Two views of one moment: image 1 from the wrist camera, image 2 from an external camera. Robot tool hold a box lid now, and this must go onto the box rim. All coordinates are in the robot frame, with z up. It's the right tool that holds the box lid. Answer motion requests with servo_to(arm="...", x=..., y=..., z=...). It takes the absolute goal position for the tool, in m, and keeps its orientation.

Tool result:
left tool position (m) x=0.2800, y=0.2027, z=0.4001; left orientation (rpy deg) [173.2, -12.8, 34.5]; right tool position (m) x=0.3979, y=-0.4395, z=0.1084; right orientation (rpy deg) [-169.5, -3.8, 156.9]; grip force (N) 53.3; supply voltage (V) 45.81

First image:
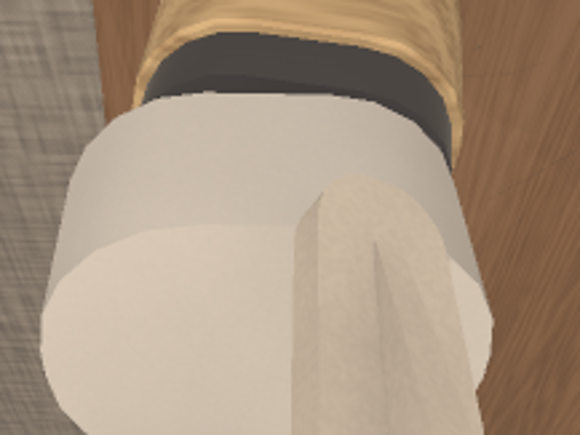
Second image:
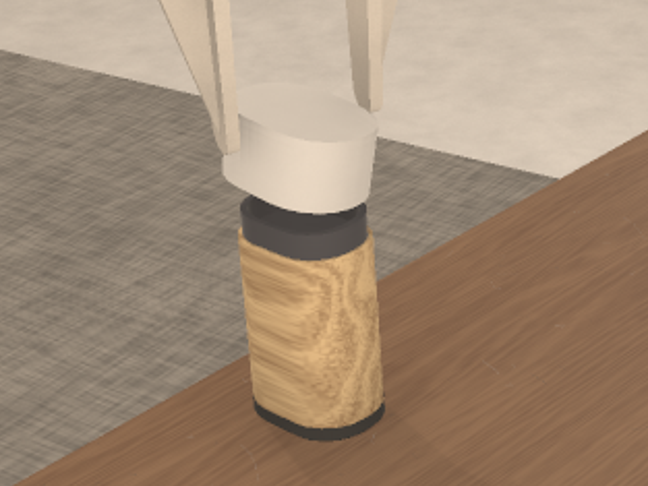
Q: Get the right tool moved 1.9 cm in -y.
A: servo_to(arm="right", x=0.3979, y=-0.4585, z=0.1084)
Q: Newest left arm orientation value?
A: [173.2, -12.8, 34.5]
